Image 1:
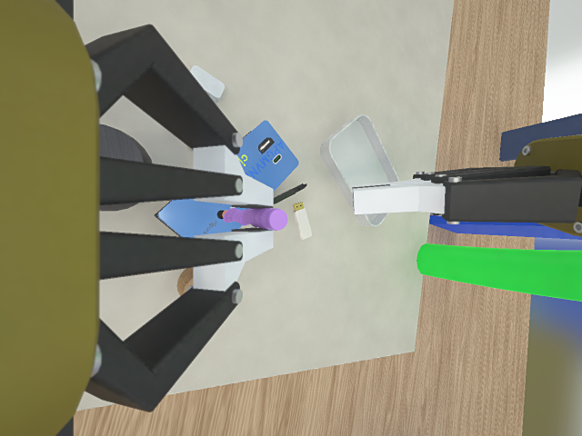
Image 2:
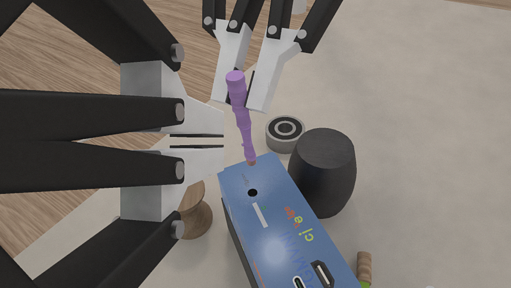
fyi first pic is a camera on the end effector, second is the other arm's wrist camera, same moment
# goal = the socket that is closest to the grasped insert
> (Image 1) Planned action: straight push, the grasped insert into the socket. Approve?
No. Tilt the grasped insert's tail end 3° left and 2° up in the image, pivoting on its tip. Shift the grasped insert 4 mm right. Then push it straight in.
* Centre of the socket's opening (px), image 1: (221, 214)
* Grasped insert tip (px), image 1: (226, 214)
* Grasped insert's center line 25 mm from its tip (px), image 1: (241, 216)
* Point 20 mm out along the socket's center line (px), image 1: (229, 214)
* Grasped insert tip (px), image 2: (251, 162)
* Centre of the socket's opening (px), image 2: (252, 192)
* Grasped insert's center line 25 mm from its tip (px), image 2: (246, 135)
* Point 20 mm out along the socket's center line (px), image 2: (250, 174)
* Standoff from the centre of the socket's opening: 28 mm
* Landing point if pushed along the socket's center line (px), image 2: (254, 188)
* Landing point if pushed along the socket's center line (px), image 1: (216, 215)
